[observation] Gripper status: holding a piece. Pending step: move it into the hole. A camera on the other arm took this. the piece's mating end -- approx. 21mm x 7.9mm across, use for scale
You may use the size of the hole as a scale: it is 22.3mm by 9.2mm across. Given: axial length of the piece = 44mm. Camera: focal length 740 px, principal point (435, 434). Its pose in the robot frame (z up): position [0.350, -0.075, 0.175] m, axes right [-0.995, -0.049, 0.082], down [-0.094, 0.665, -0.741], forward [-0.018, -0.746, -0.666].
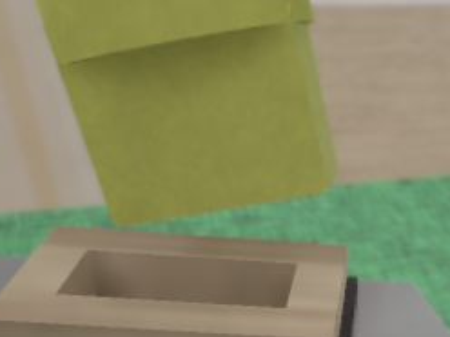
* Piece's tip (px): (231, 203)
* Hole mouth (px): (183, 278)
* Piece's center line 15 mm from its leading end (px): (184, 32)
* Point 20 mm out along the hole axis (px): (149, 70)
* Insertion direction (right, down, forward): [-0.08, 0.75, 0.66]
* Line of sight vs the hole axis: 60.8 deg
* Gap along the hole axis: 7.8 mm
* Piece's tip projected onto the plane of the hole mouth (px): (238, 273)
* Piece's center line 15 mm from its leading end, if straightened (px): (214, 35)

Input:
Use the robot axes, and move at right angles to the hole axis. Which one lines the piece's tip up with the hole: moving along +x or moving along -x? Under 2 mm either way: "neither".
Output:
+x

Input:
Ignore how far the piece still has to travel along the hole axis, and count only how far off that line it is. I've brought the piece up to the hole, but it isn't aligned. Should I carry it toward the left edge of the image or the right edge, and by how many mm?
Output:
The left edge, 5.6 mm

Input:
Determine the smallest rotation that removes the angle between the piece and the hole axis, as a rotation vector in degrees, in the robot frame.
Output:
[-13, -15, 0]

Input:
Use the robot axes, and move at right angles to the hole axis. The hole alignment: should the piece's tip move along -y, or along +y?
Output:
+y

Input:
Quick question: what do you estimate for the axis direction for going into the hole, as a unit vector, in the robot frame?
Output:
[0.00, 0.01, -1.00]

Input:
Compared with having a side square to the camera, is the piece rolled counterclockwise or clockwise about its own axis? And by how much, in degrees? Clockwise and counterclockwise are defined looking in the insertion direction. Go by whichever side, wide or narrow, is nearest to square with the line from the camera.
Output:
Clockwise, 16.9 deg

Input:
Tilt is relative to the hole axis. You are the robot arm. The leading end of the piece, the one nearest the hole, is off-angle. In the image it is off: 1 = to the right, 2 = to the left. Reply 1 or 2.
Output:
1

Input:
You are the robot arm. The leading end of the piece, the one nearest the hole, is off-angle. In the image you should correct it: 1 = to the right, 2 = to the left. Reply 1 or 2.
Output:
2

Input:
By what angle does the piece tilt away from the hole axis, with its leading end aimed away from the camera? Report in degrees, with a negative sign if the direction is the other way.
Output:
-17.7

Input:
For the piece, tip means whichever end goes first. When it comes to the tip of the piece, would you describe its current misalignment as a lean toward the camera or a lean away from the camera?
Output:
Toward
